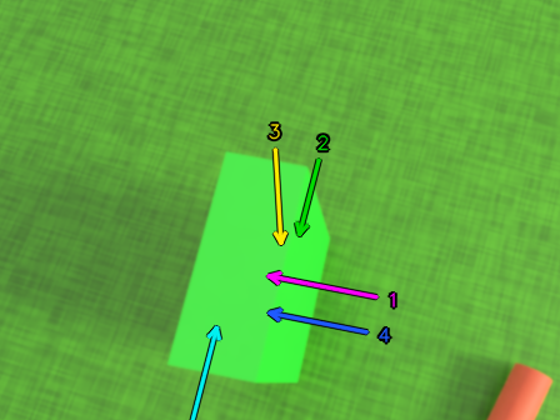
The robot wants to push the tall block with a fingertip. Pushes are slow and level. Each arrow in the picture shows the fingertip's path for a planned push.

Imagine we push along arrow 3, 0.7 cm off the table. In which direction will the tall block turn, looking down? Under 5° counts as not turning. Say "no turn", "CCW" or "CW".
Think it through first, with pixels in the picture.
The push goes from [275, 149] to [281, 243].
In the picture, it goes mostly down.
The center of mass is at [267, 286]. Projected to the push's height, it's at [283, 300].
The push's line passes through the center of mass.
Pushing down, through the center of mass, slides it with almost no turn.
Answer: no turn
